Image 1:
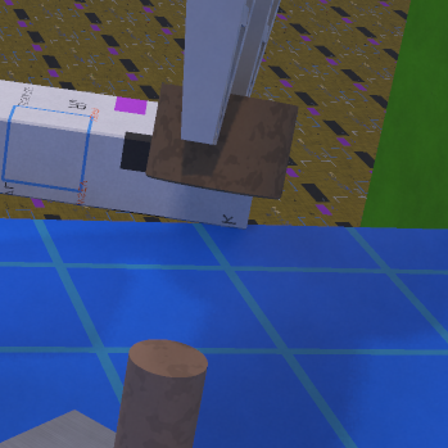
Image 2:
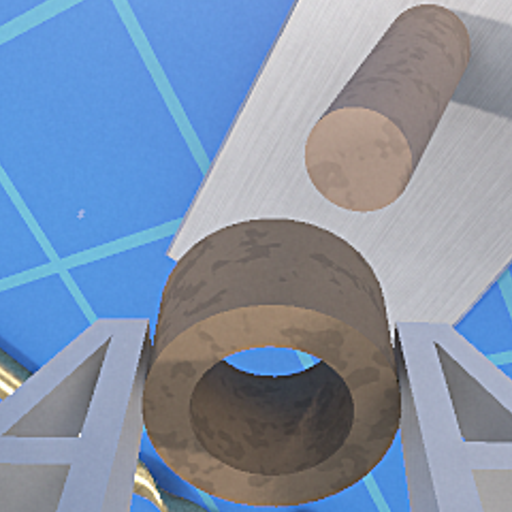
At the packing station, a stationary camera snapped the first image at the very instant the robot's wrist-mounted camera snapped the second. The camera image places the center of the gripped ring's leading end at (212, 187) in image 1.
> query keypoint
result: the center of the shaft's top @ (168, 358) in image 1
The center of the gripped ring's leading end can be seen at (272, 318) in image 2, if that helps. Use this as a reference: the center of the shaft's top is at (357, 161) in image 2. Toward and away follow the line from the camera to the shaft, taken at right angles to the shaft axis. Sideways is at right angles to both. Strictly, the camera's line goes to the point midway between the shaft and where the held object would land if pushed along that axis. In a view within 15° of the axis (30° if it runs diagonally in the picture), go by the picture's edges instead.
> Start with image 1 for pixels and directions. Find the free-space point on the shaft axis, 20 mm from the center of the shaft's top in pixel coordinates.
(188, 240)
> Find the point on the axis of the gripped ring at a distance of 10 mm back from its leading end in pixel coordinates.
(225, 119)
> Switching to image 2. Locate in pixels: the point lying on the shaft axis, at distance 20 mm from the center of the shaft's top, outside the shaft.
(303, 248)
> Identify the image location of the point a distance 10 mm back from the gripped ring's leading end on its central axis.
(271, 386)
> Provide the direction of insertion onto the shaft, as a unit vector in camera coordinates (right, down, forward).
[0.33, -0.60, 0.73]
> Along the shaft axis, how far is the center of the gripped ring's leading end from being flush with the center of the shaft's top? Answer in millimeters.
29.1 mm
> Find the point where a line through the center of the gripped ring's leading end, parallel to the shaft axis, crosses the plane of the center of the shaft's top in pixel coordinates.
(356, 179)
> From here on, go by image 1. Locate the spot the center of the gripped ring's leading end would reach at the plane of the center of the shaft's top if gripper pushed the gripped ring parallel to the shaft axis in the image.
(181, 361)
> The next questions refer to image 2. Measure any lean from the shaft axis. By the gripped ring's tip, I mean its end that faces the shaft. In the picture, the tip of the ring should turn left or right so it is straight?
right
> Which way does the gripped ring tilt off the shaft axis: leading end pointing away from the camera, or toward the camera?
away
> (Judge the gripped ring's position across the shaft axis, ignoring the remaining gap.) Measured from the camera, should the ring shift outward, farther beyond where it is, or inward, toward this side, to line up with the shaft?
Inward
